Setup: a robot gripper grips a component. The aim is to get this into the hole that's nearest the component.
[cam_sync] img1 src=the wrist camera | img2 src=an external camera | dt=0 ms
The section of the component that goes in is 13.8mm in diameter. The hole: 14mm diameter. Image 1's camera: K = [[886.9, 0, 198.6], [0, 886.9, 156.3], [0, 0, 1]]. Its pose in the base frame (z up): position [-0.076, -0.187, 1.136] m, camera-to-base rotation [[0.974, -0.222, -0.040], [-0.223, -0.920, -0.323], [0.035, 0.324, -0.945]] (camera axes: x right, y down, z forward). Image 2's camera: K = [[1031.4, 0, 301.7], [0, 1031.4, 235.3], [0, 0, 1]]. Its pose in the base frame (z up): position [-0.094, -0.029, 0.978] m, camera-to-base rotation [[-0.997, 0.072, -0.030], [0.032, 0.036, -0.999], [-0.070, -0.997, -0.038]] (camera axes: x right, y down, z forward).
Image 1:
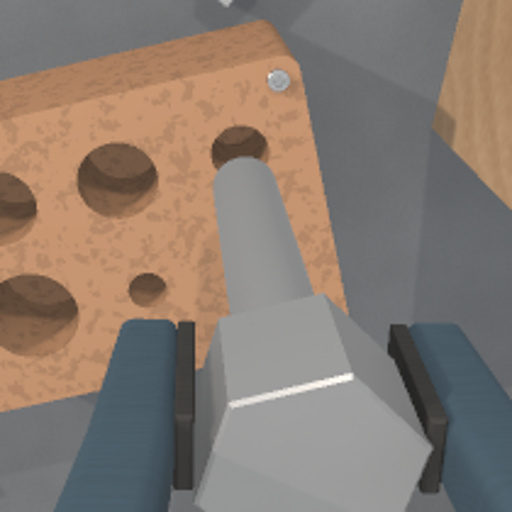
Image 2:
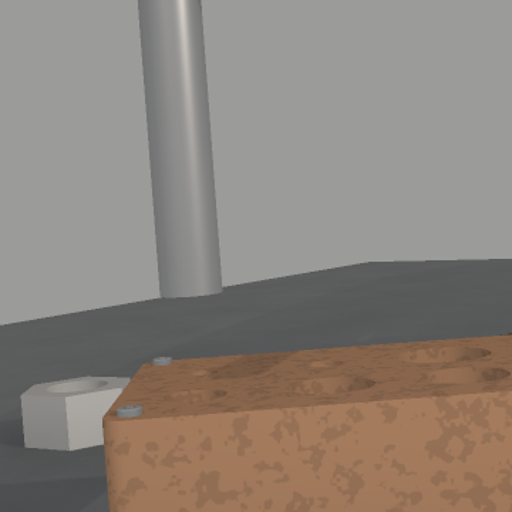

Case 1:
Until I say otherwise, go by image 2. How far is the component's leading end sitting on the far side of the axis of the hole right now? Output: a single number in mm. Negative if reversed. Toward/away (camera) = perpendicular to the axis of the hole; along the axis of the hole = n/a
-0.2

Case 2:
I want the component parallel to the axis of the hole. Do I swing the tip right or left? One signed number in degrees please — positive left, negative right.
0

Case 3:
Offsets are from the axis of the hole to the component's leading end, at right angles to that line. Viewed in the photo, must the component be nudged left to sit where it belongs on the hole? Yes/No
Yes

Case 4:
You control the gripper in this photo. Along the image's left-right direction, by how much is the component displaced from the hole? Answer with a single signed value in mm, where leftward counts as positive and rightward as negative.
-0.8 mm
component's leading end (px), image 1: (244, 187)
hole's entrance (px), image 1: (240, 153)
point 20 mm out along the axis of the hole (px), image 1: (247, 182)
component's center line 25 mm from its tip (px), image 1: (255, 234)
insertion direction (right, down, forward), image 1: [-0.04, -0.32, 0.95]
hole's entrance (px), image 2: (195, 395)
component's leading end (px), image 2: (191, 293)
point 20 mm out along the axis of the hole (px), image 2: (188, 305)
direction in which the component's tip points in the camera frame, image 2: [0.07, 1.00, 0.04]
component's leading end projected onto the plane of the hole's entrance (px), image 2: (199, 395)
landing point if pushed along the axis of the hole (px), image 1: (236, 153)
